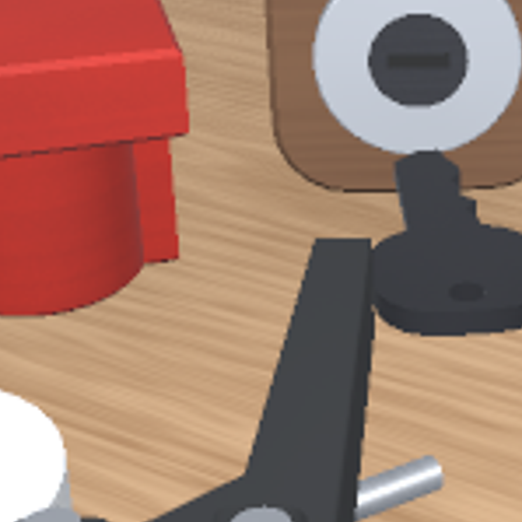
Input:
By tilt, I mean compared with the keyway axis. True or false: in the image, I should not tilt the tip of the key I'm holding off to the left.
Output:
True
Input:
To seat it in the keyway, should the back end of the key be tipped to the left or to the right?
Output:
left
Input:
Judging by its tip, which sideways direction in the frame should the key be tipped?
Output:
Right
